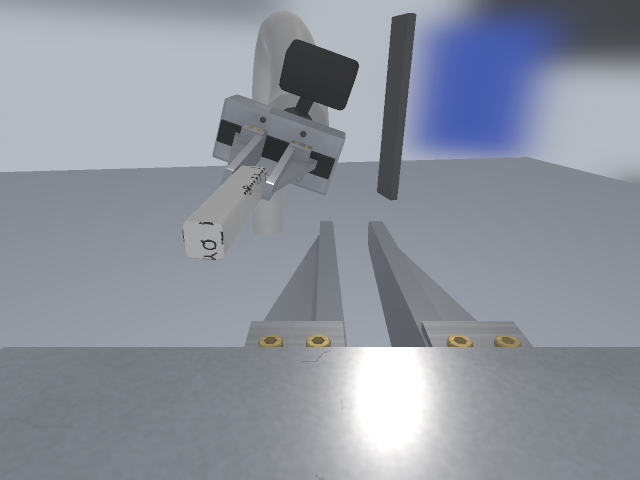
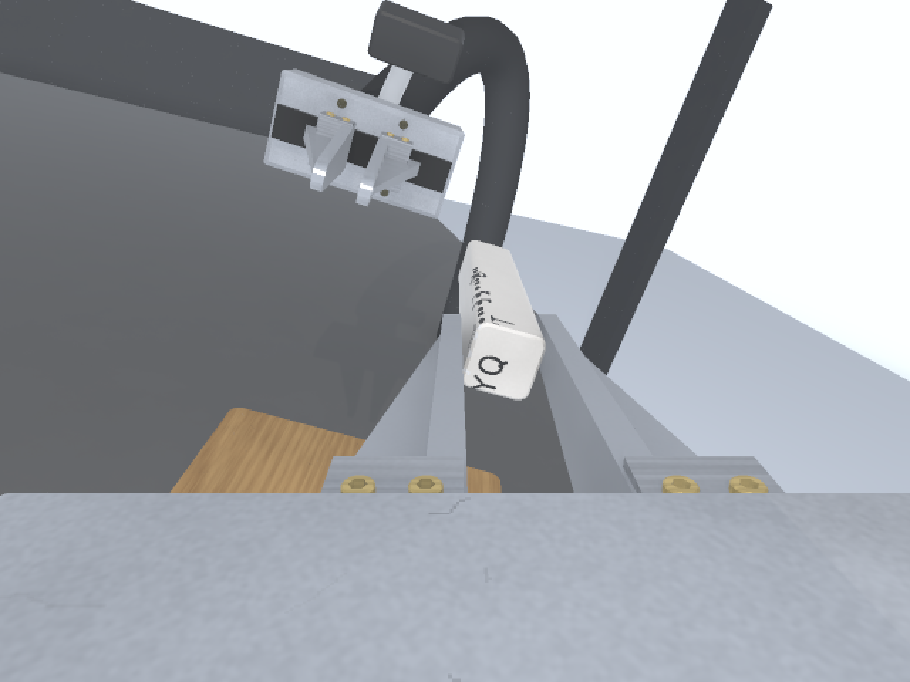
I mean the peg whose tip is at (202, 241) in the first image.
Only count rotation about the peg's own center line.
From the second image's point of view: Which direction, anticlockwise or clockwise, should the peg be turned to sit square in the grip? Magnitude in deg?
Anticlockwise, 17 degrees
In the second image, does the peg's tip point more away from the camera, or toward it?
Away
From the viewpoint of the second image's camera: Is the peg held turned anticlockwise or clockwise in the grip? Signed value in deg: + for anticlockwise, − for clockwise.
-17
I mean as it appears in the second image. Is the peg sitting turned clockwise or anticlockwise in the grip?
Clockwise
